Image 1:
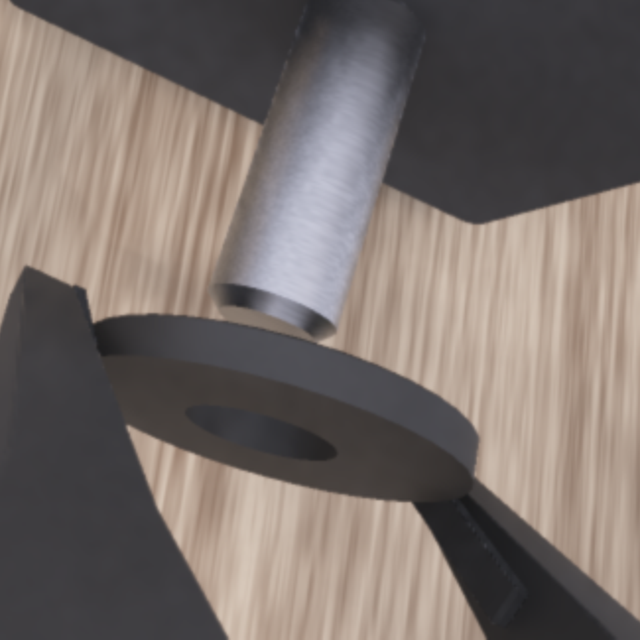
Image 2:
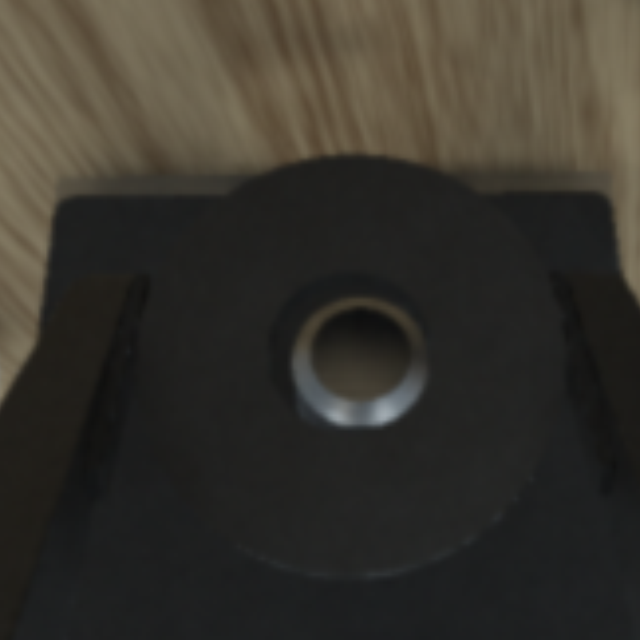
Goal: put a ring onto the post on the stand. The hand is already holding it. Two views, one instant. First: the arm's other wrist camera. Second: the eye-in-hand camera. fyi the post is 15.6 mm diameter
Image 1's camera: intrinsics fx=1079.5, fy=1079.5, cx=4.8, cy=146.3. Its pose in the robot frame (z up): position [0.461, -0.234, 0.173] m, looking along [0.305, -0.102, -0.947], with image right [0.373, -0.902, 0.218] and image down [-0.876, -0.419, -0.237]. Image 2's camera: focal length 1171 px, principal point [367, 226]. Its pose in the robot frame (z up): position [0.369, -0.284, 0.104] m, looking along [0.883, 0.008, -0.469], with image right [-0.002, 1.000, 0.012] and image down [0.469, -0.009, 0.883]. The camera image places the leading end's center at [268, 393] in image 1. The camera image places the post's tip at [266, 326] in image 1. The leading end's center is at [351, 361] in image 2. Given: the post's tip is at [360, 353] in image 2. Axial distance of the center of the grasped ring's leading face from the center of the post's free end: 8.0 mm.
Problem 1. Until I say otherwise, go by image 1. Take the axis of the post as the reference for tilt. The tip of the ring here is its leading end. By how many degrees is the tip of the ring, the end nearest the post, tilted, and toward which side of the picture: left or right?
4.4° to the left

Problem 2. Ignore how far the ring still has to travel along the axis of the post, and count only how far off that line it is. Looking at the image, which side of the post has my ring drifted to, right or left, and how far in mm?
Right, 2.5 mm

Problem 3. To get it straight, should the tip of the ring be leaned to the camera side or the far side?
Lean it 4.8° to the camera side.

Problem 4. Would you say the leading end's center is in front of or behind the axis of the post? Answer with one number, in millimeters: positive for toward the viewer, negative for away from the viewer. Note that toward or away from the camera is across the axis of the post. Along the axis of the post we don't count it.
3.4
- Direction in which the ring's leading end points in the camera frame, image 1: [0.31, -0.86, 0.40]
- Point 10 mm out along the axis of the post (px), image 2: [360, 318]
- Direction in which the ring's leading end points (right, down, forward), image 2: [0.03, 0.37, 0.93]
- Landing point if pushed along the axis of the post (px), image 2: [352, 388]
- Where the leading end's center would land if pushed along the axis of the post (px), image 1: [289, 327]

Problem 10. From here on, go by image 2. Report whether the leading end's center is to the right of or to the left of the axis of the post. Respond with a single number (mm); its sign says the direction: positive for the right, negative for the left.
-1.0

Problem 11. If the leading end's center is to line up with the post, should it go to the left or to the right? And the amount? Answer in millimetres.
Right, 1.0 mm
